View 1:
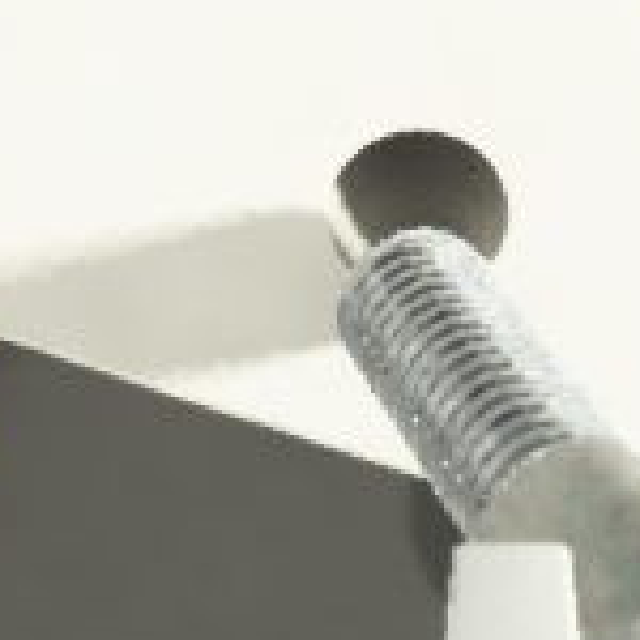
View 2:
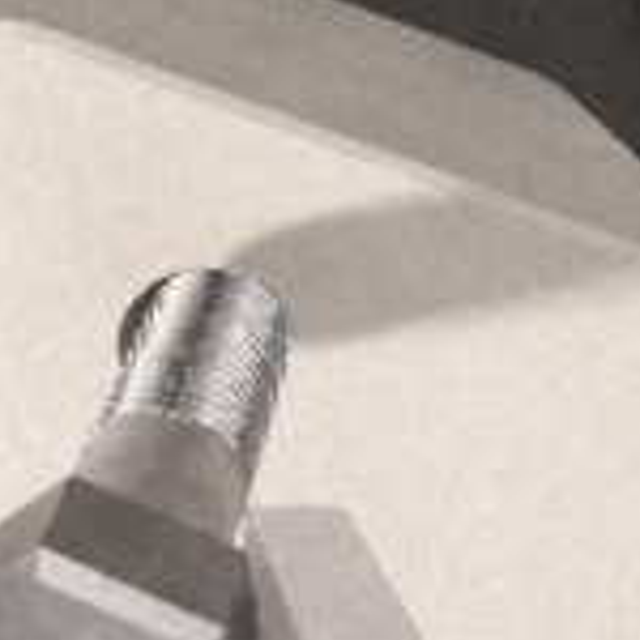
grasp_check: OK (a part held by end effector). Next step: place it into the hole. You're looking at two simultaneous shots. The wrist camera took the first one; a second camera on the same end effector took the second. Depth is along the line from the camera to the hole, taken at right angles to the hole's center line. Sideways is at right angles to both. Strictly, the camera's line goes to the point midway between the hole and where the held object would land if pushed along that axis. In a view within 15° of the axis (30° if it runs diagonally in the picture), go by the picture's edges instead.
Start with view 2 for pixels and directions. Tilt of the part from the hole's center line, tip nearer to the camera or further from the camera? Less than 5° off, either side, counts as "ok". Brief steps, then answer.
Tip at (218, 330)
30 mm back along its center line: (160, 485)
If it were straight, that would be at (303, 518)
The difference has a component of 70.4 px nearer to the camera
At about 12.64 px/mm, that's 70.4 / 12.64 = 5.6 mm
Its back end leans asin(5.6 / 30) = 11° that way, so its tip points further from the camera
Answer: Further

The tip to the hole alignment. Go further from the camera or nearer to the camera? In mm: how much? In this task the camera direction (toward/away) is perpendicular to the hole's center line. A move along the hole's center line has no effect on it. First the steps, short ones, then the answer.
View 2: tip at (218, 330), hole at (195, 340)
View 1: tip at (412, 300), hole at (418, 214)
Let g be the gap along the axis, d the offset away from view 2's camera, and s the offset to the right in view 2
s ≈ 2.1 mm
In view 2 it looks -0.1 mm out along the axis: 0.46 g + 0.89 d - 0.01 s = -0.1
In view 1 it looks 6.2 mm out along the axis: 0.38 g - 0.83 d + 0.4 s = 6.2
Solving: g = 6.5 mm, d = -3.5 mm
Answer: Further, 3.5 mm

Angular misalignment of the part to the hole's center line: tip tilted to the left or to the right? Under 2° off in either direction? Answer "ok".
Right
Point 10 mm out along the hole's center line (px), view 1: (418, 268)
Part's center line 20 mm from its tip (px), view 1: (510, 436)
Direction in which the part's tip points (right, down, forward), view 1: [-0.32, -0.40, 0.86]
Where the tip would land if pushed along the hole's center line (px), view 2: (204, 298)
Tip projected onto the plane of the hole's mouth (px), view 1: (412, 265)

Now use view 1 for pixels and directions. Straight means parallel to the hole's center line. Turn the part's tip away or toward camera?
away

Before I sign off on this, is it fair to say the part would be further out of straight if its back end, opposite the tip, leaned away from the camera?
Yes
